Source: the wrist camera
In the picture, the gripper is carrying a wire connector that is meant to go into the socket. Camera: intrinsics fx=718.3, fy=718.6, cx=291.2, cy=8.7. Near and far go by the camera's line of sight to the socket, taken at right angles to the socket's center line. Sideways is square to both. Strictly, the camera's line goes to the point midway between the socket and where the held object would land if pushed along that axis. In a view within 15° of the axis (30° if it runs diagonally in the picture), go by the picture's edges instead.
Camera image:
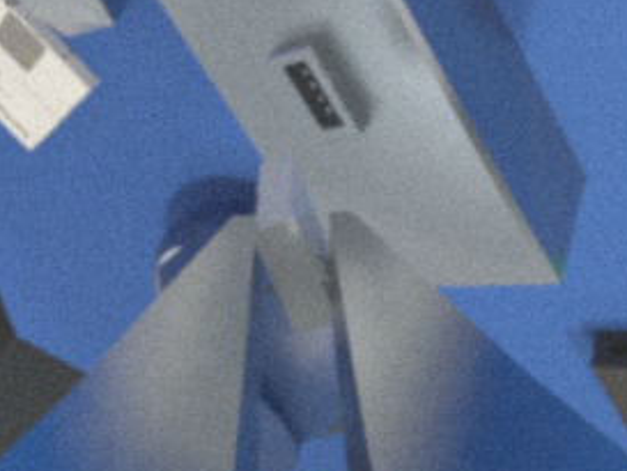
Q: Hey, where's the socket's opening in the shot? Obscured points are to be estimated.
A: (313, 96)
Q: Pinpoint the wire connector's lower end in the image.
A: (291, 197)
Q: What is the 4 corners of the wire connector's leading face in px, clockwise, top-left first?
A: (258, 163), (290, 151), (323, 229), (292, 241)
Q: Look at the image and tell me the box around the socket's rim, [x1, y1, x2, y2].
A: [281, 59, 345, 131]
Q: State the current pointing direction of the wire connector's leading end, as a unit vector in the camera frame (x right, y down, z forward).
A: [-0.02, -0.23, 0.97]
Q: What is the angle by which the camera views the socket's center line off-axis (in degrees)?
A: 47°
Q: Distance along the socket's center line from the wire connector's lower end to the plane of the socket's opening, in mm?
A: 22.3 mm
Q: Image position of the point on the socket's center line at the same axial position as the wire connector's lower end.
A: (254, 174)
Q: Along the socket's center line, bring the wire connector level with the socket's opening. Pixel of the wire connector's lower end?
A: (347, 115)
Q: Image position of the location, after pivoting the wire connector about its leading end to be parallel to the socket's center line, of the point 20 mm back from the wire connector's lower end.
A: (226, 292)
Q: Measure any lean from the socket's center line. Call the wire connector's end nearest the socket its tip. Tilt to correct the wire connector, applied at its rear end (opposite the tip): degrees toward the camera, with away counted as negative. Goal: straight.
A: -32°
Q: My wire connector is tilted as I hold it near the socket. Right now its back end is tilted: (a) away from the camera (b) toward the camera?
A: b
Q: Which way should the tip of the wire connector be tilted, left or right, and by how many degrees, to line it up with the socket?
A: Right, 15 degrees
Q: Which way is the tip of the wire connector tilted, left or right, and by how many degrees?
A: Left, 15 degrees
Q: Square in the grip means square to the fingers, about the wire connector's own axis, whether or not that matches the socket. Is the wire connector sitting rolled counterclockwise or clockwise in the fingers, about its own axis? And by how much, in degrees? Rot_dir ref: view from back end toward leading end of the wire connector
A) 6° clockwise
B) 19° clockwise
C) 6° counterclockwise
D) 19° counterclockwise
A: D
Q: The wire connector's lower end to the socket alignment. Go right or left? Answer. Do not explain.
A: left
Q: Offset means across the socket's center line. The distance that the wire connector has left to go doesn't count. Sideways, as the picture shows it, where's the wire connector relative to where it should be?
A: Too far right
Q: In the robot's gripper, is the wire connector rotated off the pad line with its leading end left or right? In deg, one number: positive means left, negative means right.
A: 0
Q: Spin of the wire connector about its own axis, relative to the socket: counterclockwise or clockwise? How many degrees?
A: clockwise, 8°
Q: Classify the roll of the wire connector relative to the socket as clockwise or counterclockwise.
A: clockwise
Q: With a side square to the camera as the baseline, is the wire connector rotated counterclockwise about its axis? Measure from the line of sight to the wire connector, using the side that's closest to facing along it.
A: yes
